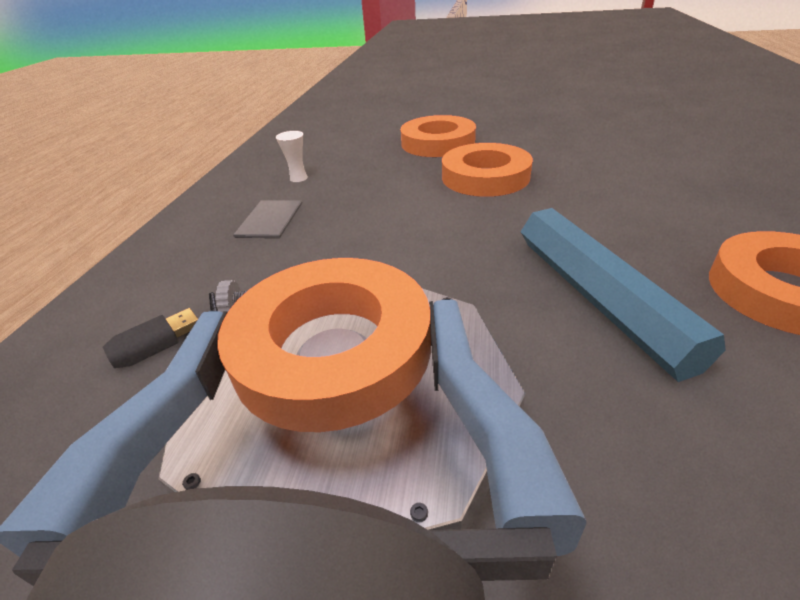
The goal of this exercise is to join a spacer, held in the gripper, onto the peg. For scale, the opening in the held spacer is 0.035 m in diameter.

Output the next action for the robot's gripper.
It's lined up and straight, so push it straight on.
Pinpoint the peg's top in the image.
(332, 350)
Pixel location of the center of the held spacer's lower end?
(332, 348)
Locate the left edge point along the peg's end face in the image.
(300, 358)
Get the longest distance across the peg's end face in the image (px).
66 px
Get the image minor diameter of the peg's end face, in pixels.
45 px
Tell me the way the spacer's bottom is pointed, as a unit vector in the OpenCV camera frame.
[0.07, 0.78, 0.62]
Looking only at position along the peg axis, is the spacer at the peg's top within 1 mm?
Yes
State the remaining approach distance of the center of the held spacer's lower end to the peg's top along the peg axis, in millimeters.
0.3 mm
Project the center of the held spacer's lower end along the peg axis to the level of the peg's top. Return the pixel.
(333, 349)
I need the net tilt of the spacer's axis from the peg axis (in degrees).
0 degrees
